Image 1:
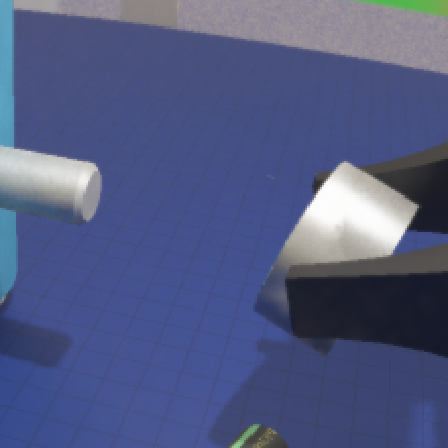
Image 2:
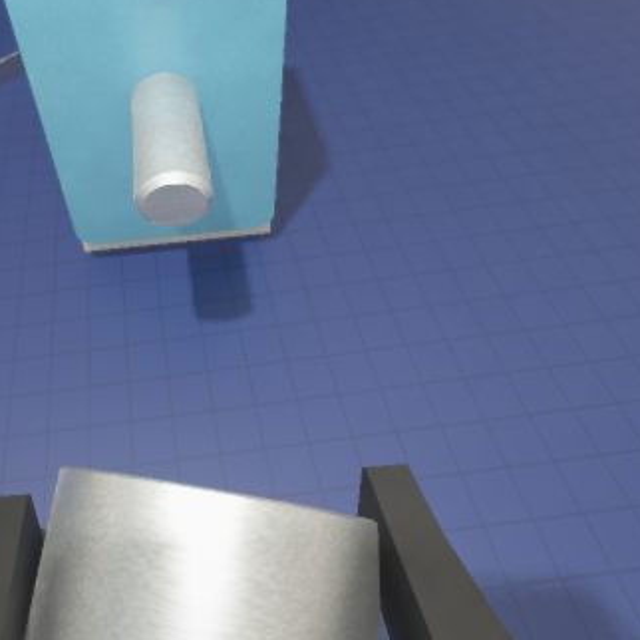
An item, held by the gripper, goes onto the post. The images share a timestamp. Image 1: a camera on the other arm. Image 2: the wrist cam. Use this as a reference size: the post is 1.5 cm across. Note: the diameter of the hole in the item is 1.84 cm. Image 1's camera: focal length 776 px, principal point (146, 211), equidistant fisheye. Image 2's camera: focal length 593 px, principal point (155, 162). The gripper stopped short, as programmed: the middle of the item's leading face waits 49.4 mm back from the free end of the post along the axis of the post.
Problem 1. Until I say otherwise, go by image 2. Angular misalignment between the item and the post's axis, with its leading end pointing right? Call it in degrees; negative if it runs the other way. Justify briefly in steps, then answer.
Leading end at (212, 493)
10 mm back along its center line: (203, 589)
If it were straight, that would be at (223, 588)
The difference has a component of 19.5 px left
At about 8.56 px/mm, that's 19.5 / 8.56 = 2.3 mm
Its rear end leans asin(2.3 / 10) = 13° that way, so its leading end points right
Final answer: 13

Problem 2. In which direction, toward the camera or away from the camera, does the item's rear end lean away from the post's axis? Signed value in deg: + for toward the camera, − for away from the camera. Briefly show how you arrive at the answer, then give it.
If it were straight, the item would be seen about 73° from end-on
It's seen about 89° from end-on
Its rear end leans 89 - 73 = 16° away from the camera, so its leading end points toward the camera
Final answer: -16

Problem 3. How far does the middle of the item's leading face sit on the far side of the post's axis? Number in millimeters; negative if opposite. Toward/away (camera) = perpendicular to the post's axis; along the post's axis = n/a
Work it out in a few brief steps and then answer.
Image 2: leading end at (212, 493), post at (174, 205)
Image 1: leading end at (300, 236), post at (92, 195)
Let g be the gap along the axis, d the offset away from image 2's camera, and s the offset to the right in image 2
s ≈ 1.2 mm
In image 2 it looks 36.8 mm out along the axis: 0.74 g + 0.67 d = 36.8
In image 1 it looks -0.6 mm across the axis (down is positive): 0.86 d - 0.5 s = -0.6
Solving: g = 49.7 mm, d = 0.0 mm
Final answer: 0.0

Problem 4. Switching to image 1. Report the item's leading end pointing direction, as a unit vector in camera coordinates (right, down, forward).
[-0.81, -0.52, 0.28]

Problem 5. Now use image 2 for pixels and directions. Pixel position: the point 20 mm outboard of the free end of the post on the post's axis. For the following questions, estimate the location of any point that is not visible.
(183, 297)

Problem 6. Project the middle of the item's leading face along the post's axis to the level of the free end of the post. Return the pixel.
(181, 205)

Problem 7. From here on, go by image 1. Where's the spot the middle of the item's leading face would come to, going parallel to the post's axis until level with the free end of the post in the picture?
(93, 193)

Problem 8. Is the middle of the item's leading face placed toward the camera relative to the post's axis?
no

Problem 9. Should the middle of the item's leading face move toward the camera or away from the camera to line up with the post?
toward
